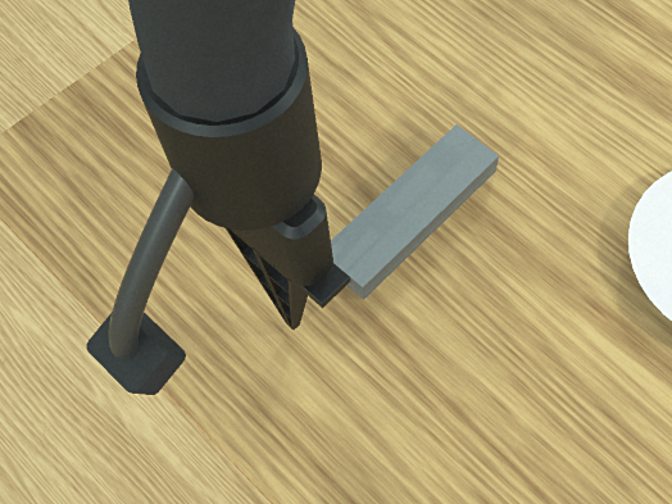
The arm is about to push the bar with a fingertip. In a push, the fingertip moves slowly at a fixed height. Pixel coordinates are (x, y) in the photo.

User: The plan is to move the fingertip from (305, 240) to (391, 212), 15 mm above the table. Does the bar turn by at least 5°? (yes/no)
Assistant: yes
